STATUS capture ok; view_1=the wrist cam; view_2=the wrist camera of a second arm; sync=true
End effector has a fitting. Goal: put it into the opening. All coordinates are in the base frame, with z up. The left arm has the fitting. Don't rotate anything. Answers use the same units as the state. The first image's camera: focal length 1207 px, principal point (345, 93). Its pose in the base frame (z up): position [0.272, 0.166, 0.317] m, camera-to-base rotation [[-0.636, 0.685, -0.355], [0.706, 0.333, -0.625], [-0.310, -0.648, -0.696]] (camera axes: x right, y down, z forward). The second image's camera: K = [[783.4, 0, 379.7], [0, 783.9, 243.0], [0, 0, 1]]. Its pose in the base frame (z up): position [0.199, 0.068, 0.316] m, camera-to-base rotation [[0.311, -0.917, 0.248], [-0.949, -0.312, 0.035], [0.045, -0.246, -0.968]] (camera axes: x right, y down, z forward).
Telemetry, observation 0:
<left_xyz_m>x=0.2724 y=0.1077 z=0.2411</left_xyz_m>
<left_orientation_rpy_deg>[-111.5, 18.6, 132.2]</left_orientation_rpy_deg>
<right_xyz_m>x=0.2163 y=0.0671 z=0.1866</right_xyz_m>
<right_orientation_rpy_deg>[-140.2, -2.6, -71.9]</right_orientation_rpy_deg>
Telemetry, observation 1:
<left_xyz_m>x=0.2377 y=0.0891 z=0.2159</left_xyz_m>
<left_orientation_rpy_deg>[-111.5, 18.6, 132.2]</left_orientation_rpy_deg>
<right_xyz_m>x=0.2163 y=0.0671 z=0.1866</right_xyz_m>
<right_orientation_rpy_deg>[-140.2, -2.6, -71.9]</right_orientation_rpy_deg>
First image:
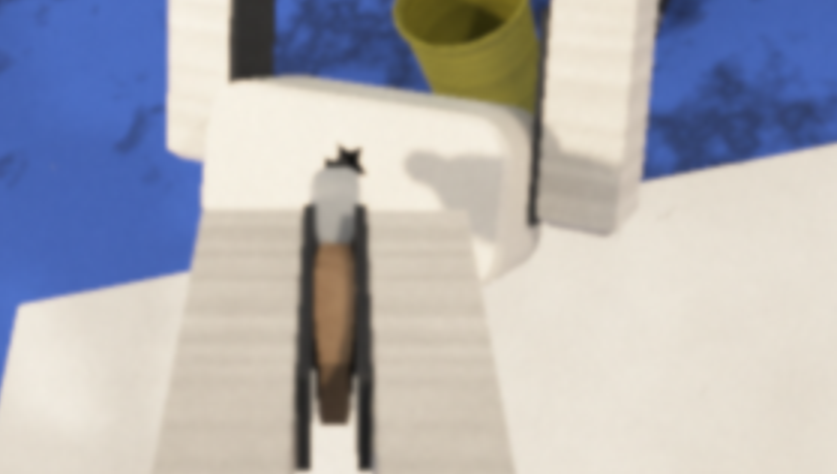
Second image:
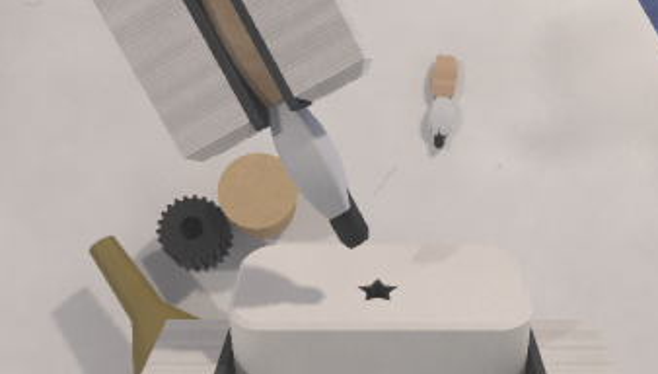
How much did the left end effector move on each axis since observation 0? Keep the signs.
x=-0.0347 y=-0.0186 z=-0.0252
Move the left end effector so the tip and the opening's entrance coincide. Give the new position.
x=0.2335 y=0.0845 z=0.2089
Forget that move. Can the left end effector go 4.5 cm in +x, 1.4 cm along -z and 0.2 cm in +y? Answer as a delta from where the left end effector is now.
x=0.0450 y=0.0020 z=-0.0140
